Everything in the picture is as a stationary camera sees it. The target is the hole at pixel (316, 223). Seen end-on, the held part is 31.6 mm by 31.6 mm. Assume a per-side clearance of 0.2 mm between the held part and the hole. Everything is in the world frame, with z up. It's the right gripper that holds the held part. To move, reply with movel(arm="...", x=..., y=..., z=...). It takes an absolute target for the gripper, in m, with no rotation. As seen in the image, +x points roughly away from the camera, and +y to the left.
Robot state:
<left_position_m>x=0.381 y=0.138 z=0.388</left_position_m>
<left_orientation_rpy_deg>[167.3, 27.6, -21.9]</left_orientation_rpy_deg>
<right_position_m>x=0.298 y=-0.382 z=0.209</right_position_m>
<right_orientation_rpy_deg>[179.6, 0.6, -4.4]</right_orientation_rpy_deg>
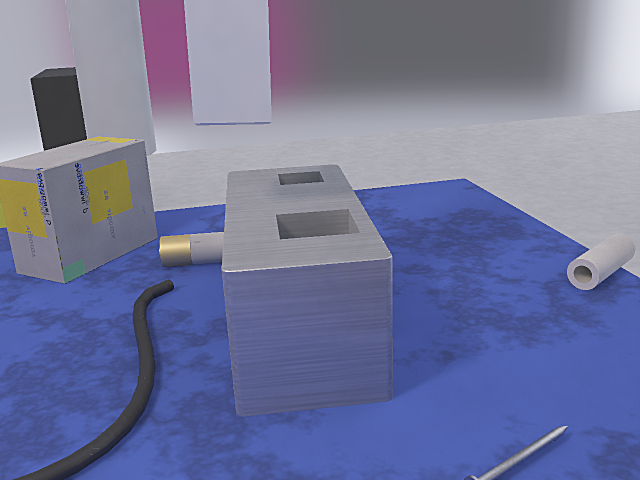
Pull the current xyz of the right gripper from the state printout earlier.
x=0.298 y=-0.382 z=0.209
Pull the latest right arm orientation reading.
[179.6, 0.6, -4.4]
